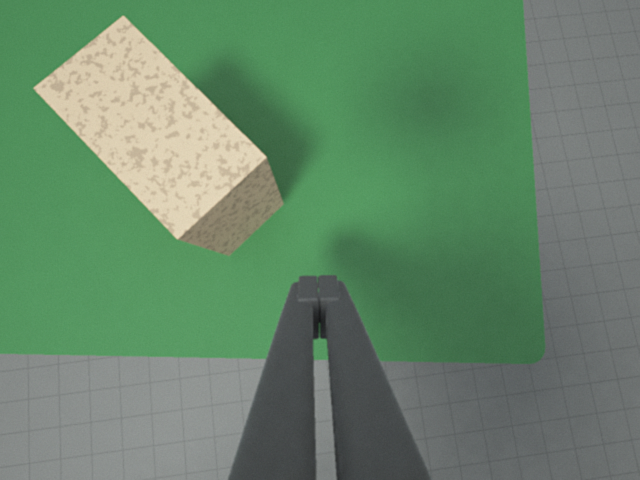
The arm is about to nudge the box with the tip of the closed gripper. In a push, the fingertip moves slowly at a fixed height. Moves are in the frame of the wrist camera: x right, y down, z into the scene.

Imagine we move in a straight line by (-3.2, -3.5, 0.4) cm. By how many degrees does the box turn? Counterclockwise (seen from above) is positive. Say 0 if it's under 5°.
0

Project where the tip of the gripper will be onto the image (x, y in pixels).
(230, 199)

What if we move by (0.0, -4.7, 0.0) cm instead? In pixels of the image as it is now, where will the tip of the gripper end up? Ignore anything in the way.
(318, 162)

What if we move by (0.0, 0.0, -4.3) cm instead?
(316, 326)
